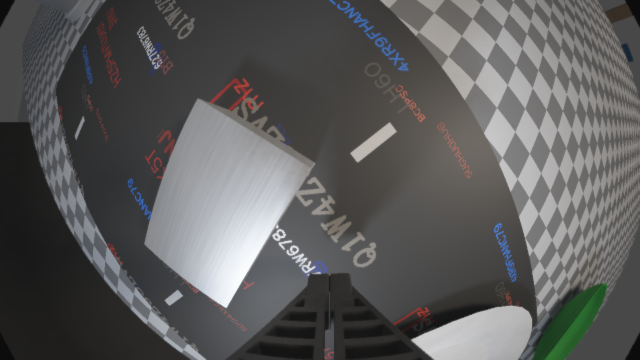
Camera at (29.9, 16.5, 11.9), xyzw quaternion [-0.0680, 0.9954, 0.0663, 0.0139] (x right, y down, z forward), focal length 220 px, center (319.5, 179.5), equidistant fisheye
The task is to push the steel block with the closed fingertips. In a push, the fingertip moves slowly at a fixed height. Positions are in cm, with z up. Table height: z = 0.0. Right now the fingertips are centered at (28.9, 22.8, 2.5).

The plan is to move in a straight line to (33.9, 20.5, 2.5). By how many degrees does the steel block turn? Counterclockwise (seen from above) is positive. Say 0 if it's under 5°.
0

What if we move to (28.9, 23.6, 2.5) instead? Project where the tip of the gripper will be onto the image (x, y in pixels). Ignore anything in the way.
(327, 295)

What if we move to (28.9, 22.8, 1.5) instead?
(329, 273)

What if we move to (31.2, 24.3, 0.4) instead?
(287, 278)

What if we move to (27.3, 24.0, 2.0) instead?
(355, 298)

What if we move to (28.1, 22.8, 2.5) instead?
(344, 284)

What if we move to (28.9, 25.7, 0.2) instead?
(322, 298)
